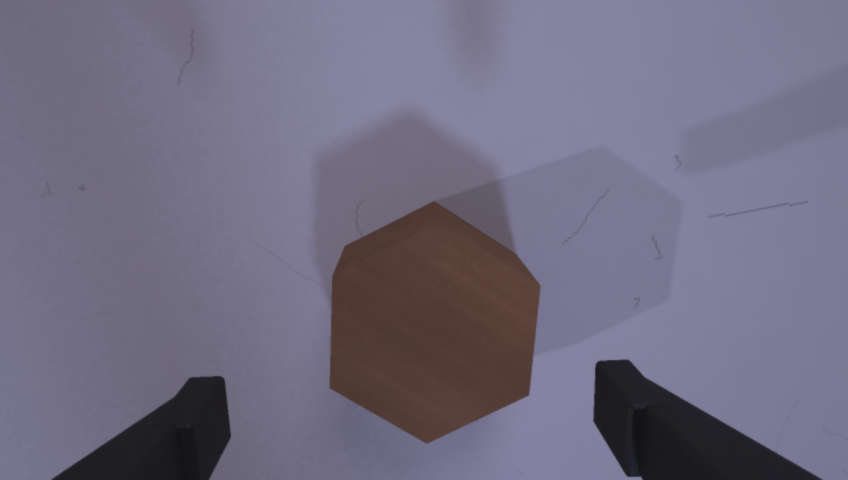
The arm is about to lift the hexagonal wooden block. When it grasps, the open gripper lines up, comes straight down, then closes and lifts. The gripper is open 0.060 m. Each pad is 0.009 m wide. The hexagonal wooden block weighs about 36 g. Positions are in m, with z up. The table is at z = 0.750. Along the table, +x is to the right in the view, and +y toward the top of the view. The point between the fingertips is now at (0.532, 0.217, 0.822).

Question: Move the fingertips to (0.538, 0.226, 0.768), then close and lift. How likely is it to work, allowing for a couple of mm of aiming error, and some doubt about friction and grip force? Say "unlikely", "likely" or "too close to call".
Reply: too close to call

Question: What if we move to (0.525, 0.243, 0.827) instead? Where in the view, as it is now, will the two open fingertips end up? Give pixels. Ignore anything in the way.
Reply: (152, 262) and (563, 248)

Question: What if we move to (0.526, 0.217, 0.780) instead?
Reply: (253, 318) and (511, 308)

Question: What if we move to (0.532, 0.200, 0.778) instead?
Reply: (285, 380) and (533, 370)

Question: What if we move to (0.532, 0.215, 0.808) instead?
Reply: (250, 377) and (569, 364)

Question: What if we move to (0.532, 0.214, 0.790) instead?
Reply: (271, 345) and (547, 334)

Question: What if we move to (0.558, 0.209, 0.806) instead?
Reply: (390, 401) and (696, 388)

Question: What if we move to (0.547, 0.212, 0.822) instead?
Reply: (319, 433) and (676, 418)
